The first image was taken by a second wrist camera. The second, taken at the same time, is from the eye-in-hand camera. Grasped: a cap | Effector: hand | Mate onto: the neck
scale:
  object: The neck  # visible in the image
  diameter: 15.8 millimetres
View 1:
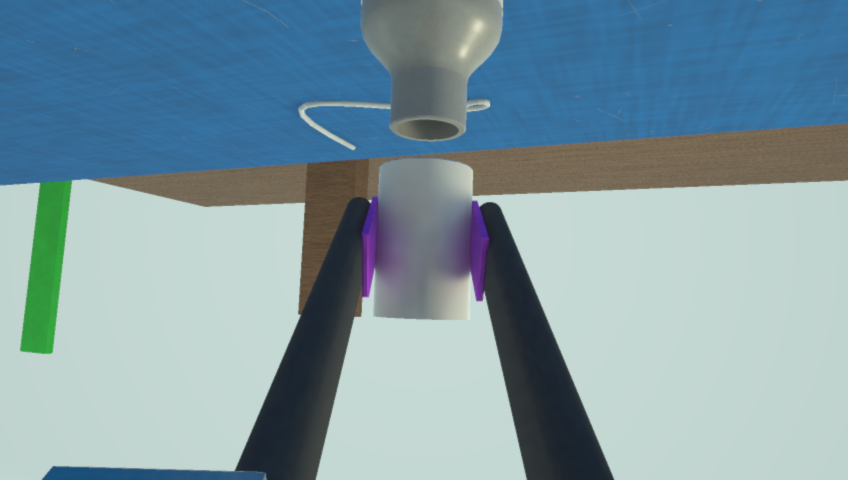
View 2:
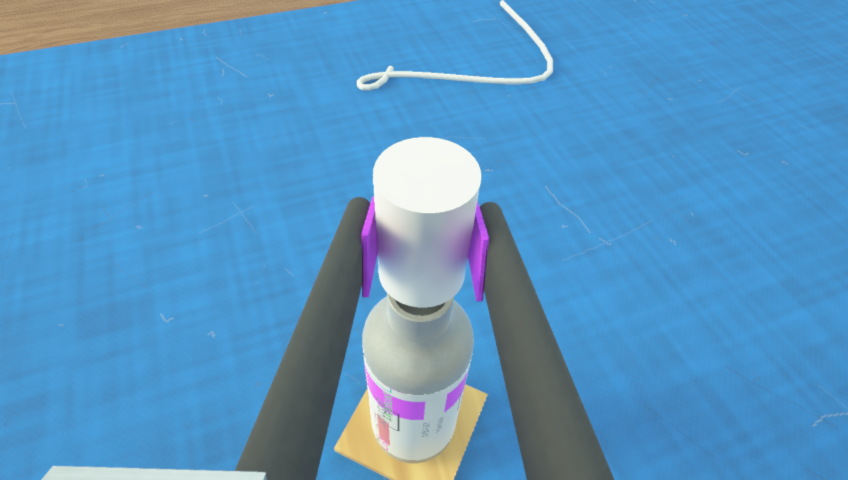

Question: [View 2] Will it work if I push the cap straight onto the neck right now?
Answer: Yes. It's lined up and straight, so slide it straight on.
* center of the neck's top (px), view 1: (427, 130)
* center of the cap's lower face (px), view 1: (426, 169)
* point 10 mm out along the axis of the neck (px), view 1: (426, 177)
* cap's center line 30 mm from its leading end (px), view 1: (421, 317)
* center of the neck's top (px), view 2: (420, 291)
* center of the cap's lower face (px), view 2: (421, 271)
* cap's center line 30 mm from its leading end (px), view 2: (427, 172)
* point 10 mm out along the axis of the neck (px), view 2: (422, 266)
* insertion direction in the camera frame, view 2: [-0.03, 0.63, 0.78]
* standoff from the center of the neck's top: 8.2 mm
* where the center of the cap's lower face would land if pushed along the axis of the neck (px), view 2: (420, 291)
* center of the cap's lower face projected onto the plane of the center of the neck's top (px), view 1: (427, 130)
